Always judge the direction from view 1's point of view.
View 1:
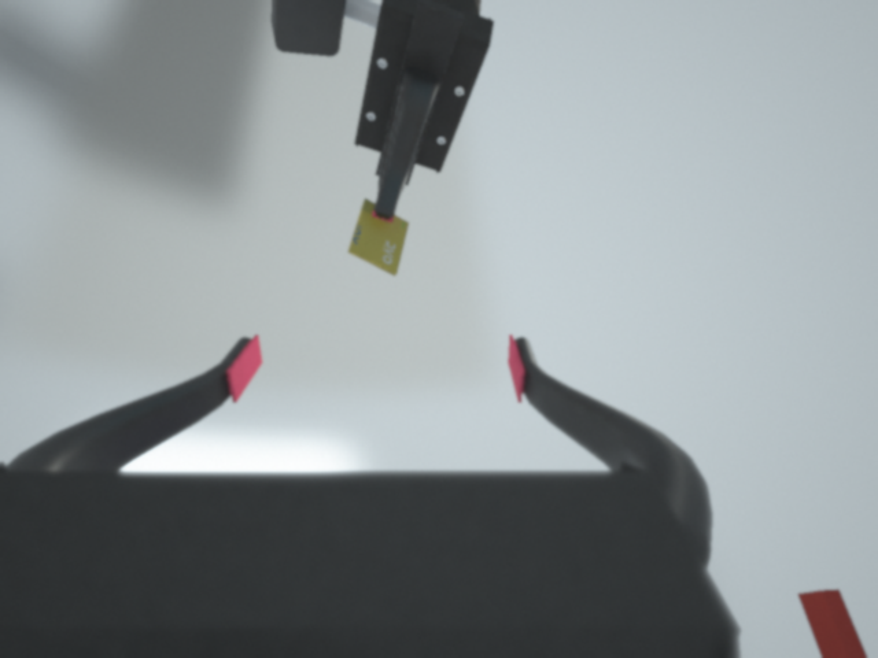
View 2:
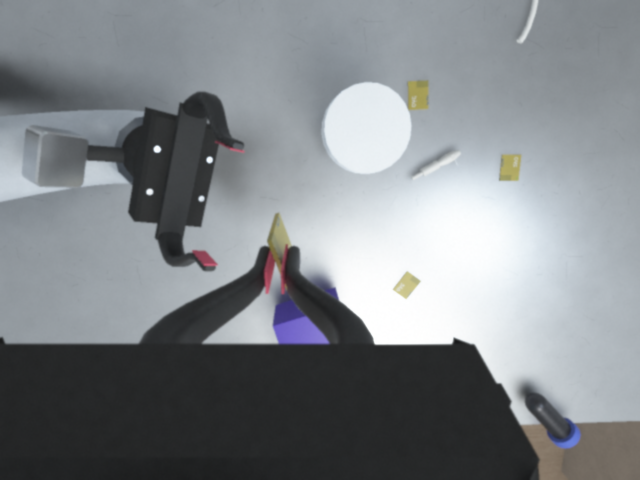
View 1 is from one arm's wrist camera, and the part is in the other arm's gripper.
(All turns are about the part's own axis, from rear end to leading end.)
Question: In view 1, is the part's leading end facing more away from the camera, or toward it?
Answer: Toward
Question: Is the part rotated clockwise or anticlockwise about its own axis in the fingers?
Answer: Clockwise
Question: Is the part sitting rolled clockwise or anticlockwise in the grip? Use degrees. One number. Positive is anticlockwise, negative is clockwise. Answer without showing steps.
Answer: -17
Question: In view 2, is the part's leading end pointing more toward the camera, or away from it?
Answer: Away
